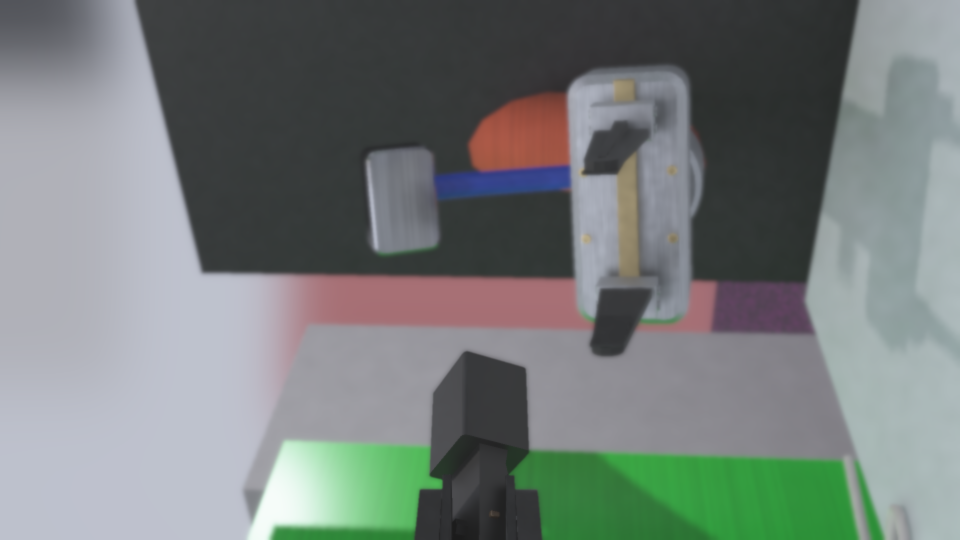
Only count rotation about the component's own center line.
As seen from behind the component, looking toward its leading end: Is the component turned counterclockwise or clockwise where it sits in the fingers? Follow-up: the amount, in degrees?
25° clockwise
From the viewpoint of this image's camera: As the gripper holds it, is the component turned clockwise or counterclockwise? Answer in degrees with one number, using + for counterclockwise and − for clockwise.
-25
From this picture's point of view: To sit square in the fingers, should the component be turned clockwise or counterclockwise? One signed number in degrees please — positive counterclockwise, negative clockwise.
25
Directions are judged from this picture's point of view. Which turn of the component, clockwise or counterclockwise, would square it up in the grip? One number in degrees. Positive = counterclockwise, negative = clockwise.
25
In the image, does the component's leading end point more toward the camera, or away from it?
away
